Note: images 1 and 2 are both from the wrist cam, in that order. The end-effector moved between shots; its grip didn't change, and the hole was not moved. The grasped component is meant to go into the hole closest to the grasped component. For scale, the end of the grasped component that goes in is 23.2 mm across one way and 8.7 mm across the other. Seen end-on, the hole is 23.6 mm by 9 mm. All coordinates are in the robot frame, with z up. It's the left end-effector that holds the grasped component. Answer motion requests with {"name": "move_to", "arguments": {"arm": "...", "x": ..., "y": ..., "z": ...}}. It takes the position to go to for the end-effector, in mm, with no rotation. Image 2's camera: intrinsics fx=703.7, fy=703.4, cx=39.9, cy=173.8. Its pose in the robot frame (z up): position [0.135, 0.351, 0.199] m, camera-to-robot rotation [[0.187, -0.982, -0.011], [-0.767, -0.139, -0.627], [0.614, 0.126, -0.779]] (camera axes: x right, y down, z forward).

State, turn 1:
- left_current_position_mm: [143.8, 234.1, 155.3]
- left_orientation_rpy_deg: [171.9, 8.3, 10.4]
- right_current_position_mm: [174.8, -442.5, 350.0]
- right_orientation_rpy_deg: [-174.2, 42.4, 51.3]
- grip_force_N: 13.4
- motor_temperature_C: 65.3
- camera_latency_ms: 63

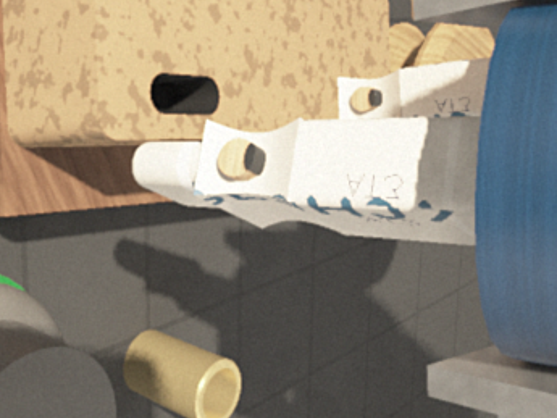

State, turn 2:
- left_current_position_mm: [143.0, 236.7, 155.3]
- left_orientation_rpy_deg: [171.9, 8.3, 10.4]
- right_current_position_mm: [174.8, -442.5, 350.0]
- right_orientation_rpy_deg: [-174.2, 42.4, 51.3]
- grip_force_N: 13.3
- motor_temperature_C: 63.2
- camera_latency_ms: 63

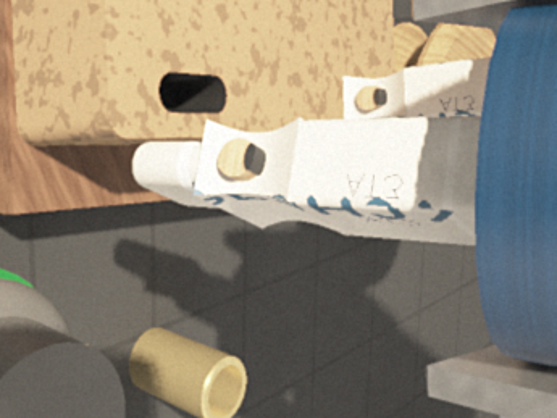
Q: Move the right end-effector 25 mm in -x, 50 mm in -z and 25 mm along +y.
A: {"name": "move_to", "arguments": {"arm": "right", "x": 149.8, "y": -417.5, "z": 300.0}}
